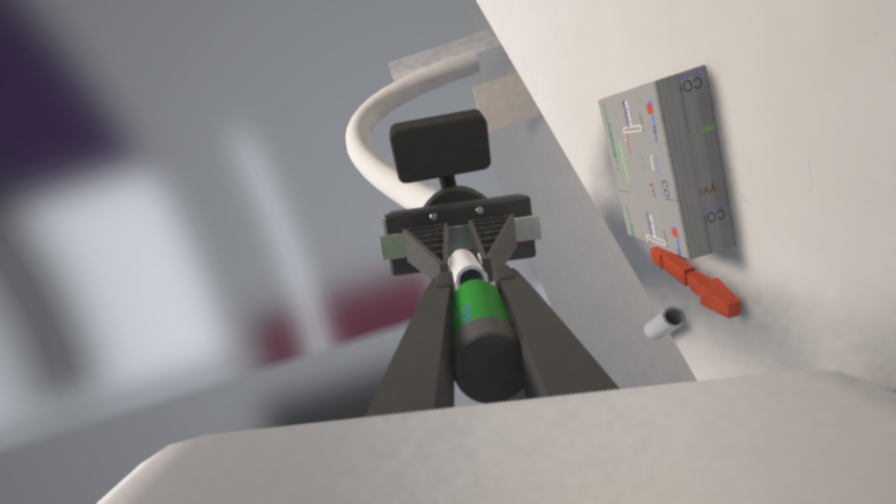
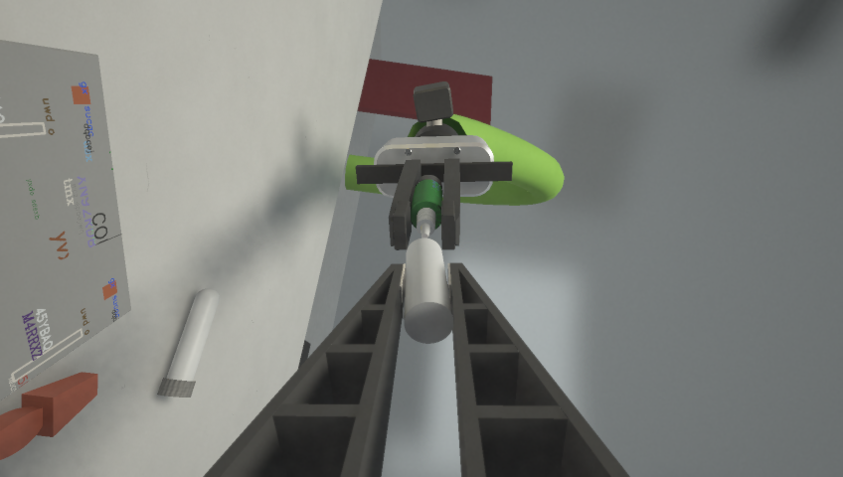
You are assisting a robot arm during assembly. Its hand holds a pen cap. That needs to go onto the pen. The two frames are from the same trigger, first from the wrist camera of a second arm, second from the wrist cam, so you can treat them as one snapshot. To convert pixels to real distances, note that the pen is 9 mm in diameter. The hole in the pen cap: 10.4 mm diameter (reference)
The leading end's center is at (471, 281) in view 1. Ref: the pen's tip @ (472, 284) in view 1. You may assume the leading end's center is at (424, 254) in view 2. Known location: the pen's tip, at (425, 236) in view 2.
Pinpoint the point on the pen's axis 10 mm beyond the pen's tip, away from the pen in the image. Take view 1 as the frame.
(471, 278)

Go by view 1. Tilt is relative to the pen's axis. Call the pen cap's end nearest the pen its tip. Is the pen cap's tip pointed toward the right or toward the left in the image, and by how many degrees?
Toward the right, 3°

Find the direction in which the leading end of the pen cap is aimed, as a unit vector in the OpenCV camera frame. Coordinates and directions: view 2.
[-0.01, -0.37, 0.93]

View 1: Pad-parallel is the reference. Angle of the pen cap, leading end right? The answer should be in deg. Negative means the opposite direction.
4

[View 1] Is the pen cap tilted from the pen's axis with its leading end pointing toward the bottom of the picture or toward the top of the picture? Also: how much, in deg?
Up, 1°

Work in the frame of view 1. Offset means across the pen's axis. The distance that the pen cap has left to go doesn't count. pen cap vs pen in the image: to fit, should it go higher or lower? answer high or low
high

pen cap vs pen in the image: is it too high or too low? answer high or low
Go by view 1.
low

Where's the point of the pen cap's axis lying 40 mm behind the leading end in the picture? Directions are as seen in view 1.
(462, 263)

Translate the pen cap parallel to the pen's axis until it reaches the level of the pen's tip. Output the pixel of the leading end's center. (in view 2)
(425, 240)

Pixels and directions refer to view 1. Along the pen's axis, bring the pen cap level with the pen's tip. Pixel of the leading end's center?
(473, 288)

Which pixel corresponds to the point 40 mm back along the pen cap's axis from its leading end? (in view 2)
(428, 315)

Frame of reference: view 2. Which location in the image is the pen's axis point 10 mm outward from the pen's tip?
(424, 246)

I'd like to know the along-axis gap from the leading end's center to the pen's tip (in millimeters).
13.1 mm
